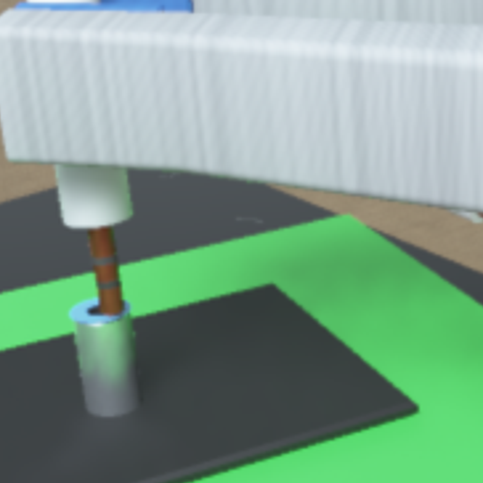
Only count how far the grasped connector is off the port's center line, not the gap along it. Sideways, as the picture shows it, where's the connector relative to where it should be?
Too far right
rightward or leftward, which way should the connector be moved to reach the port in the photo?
leftward
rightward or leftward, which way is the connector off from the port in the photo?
rightward
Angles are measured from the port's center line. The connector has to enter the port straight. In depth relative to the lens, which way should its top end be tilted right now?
Toward the lens
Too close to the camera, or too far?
Too close.
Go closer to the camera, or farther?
Farther.
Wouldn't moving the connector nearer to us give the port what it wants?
No
